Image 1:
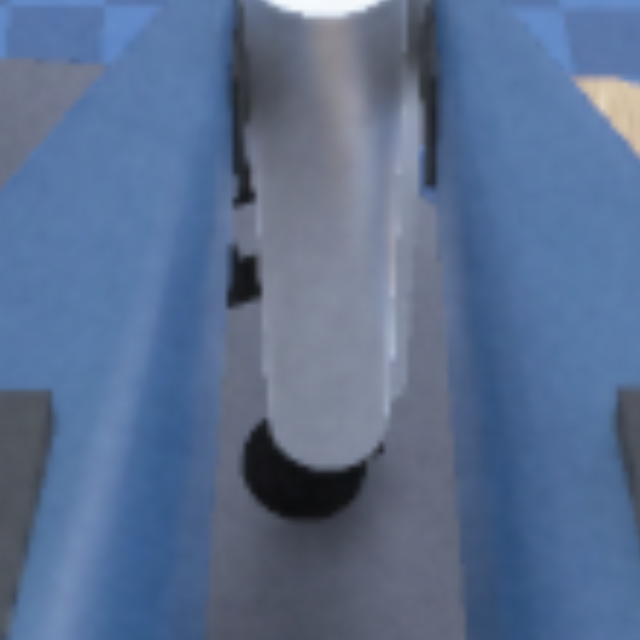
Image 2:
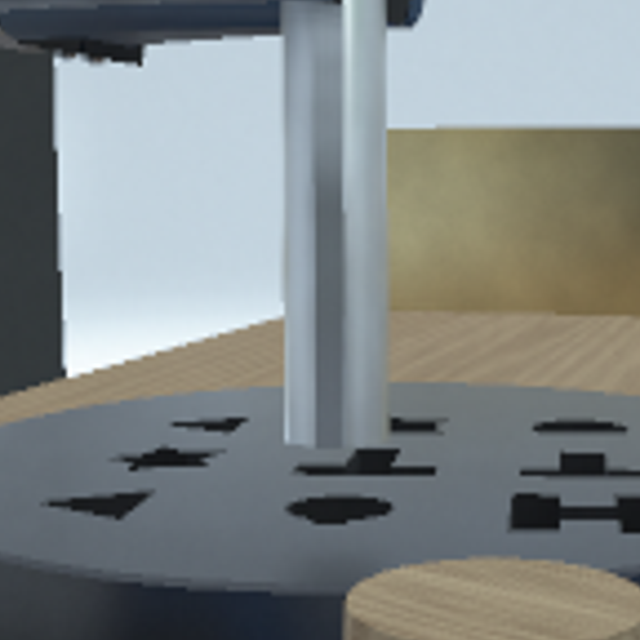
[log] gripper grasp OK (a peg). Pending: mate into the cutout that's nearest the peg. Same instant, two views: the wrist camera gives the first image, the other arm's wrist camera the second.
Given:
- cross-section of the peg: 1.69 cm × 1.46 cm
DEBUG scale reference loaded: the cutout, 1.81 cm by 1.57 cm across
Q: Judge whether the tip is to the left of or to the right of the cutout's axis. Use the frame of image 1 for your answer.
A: right
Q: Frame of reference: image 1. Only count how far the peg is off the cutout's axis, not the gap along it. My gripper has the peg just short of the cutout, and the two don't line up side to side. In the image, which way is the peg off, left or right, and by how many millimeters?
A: Right, 2.2 mm
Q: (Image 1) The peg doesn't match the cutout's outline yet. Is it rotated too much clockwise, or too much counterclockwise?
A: It's rotated too much counterclockwise.
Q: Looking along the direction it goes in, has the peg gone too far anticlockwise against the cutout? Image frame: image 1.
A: Yes
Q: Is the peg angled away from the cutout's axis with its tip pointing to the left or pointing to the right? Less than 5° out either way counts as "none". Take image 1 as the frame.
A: none
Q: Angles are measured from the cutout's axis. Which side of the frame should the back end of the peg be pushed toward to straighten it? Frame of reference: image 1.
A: Right
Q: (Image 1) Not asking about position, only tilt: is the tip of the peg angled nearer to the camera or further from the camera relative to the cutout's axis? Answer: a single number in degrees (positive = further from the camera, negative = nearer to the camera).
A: 2
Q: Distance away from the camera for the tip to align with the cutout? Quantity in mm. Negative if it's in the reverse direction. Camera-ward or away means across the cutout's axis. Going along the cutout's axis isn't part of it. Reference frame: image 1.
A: -1.5
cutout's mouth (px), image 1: (304, 462)
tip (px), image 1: (328, 413)
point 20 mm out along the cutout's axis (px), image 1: (314, 380)
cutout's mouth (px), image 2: (339, 507)
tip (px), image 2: (336, 440)
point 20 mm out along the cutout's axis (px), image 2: (337, 369)
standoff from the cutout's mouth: 10.3 mm
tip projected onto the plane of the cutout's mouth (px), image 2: (337, 512)
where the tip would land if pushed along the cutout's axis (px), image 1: (323, 454)
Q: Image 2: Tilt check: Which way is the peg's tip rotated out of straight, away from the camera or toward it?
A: The tip is rotated 4° toward the camera.
